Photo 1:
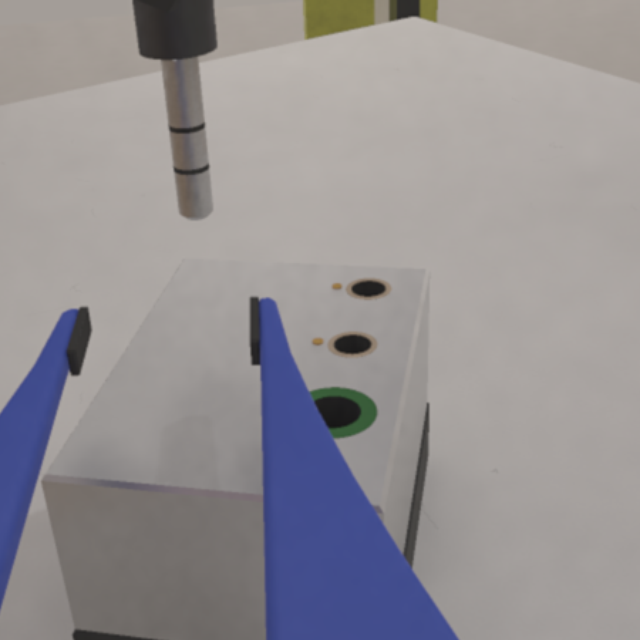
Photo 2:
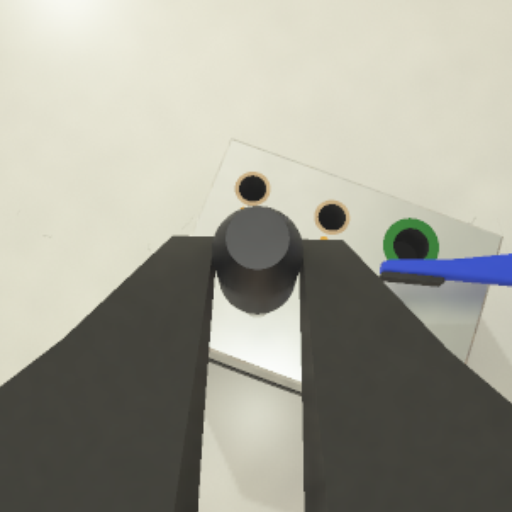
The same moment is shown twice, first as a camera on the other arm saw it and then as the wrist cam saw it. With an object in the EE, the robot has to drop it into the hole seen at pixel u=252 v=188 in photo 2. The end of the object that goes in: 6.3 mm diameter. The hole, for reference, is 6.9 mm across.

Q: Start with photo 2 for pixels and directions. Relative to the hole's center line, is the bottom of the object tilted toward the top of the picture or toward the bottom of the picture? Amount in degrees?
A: 0.0°
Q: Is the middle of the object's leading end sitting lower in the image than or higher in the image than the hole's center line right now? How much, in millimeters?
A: 32 mm lower
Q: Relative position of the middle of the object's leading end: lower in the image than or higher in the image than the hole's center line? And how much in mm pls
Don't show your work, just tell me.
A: 32 mm lower
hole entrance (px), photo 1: [368, 288]
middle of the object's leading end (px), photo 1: [196, 215]
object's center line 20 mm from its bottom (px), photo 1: [184, 107]
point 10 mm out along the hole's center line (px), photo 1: [367, 242]
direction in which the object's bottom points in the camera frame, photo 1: [0.06, 0.85, 0.52]
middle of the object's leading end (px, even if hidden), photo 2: [257, 303]
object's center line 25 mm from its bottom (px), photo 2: [257, 281]
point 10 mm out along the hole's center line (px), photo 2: [252, 175]
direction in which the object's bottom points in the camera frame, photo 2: [-0.02, 0.31, 0.95]
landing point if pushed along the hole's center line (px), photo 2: [257, 316]
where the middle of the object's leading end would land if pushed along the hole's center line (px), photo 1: [207, 311]
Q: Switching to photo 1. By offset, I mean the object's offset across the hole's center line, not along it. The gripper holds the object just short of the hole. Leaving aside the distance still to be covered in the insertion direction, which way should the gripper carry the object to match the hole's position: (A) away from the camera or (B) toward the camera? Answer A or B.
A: A
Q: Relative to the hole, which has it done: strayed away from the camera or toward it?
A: toward
